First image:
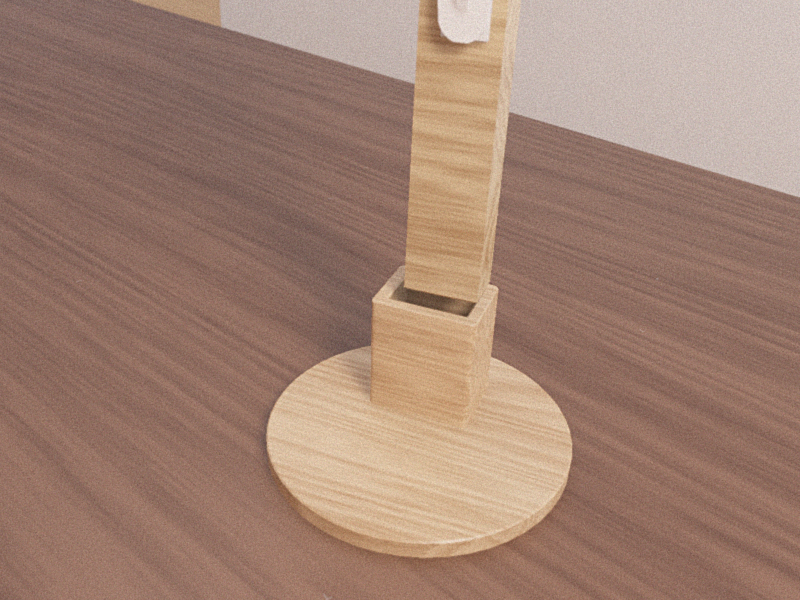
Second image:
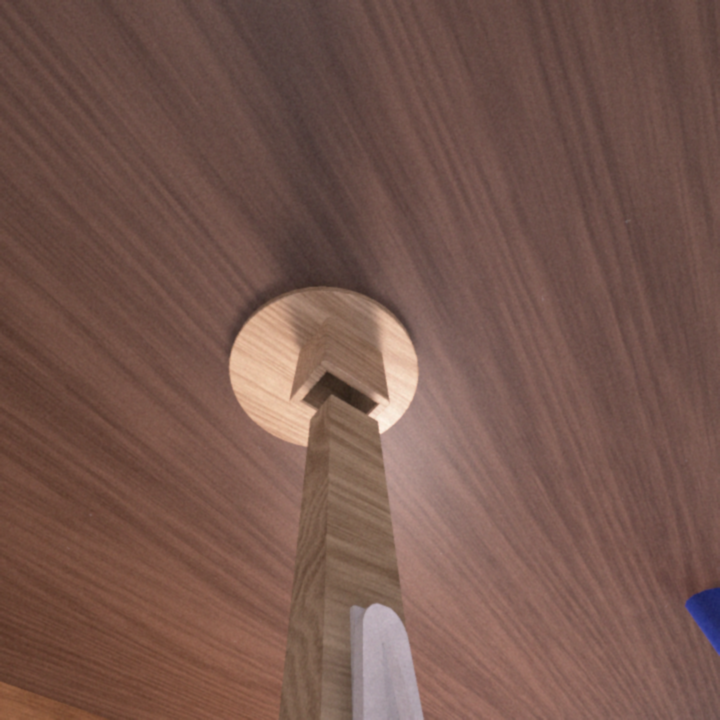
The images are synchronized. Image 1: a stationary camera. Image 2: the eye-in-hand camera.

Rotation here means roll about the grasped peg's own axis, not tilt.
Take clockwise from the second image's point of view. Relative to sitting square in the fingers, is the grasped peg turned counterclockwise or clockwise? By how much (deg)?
0°
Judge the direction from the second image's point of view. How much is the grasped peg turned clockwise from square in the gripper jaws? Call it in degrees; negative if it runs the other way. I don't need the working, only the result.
0
